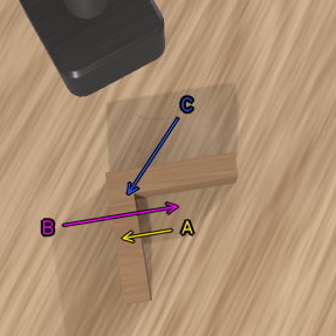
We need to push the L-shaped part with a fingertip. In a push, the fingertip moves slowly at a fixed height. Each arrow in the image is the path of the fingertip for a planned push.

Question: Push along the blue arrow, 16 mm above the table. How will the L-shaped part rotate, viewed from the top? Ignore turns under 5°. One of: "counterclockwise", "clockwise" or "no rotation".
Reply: counterclockwise

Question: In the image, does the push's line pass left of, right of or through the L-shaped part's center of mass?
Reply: Left of it

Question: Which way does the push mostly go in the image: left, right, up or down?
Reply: down

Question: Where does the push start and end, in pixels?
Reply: From (177, 118) to (128, 193)
